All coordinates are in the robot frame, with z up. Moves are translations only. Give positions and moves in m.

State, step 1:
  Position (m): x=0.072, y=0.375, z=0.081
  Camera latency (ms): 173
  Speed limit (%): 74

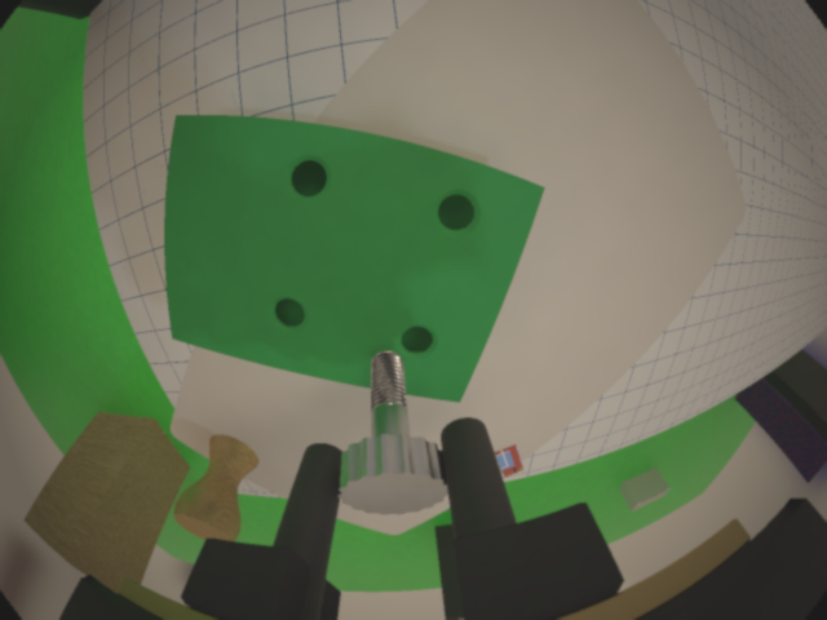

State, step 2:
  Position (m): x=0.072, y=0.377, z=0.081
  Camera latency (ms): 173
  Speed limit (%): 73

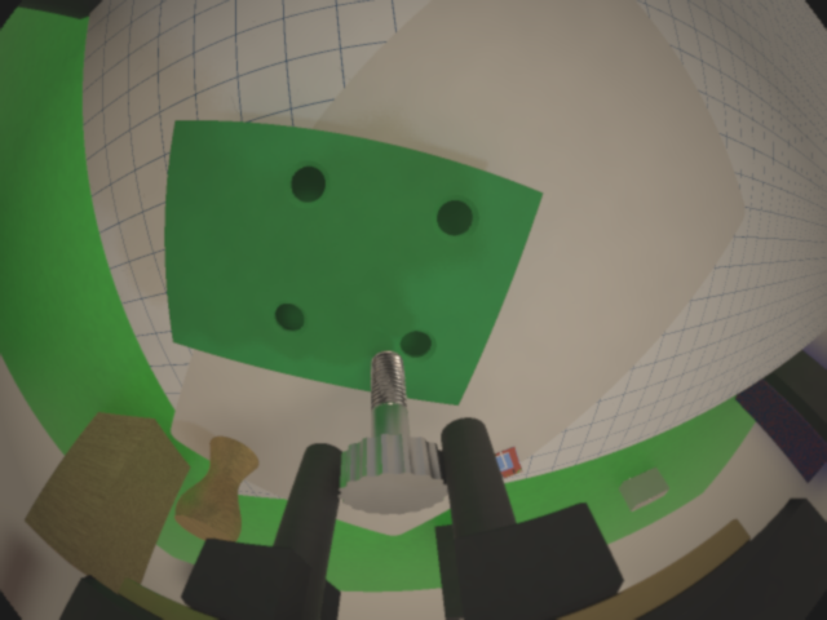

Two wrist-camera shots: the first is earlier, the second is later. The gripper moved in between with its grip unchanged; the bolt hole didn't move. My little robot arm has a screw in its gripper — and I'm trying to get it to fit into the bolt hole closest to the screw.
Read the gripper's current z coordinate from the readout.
0.081 m
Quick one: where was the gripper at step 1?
x=0.072, y=0.375, z=0.081
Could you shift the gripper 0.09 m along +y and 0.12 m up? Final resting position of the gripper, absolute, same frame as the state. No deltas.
x=0.072, y=0.467, z=0.201
